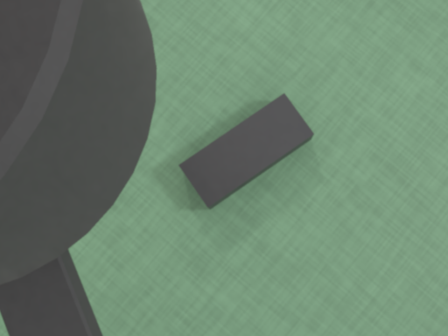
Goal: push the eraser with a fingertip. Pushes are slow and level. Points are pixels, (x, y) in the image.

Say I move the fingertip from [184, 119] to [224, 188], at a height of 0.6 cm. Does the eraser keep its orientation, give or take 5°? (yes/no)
no
